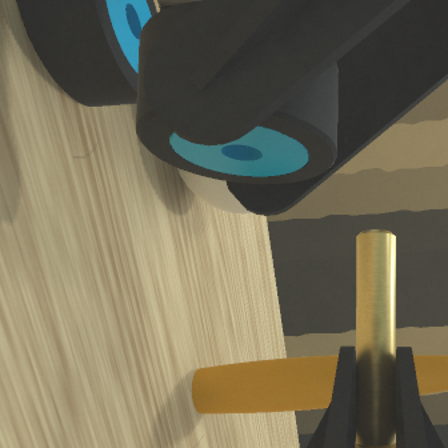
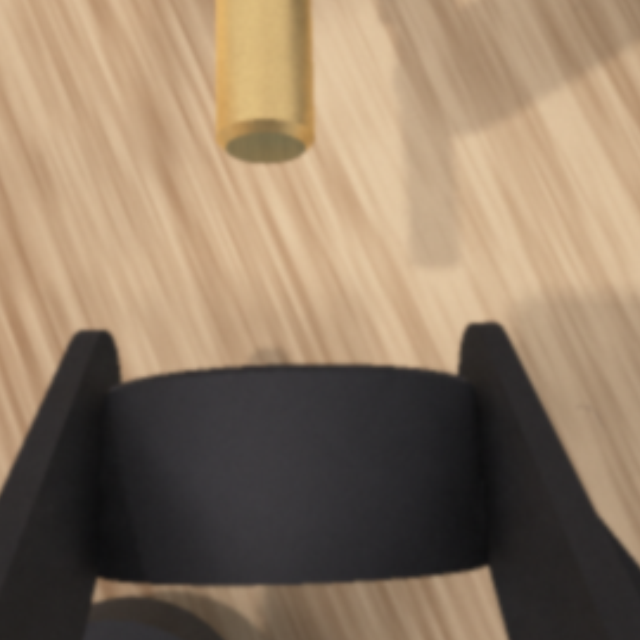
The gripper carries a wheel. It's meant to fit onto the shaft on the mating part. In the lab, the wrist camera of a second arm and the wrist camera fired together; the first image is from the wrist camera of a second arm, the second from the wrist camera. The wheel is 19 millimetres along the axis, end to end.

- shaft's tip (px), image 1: (376, 233)
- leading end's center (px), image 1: (242, 153)
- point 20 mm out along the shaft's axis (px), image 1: (376, 144)
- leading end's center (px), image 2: (290, 391)
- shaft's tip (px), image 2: (265, 148)
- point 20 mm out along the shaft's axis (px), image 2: (268, 382)
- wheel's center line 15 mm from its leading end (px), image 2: (293, 528)
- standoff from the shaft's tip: 17 mm
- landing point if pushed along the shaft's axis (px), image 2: (288, 246)
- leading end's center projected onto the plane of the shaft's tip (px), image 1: (240, 231)
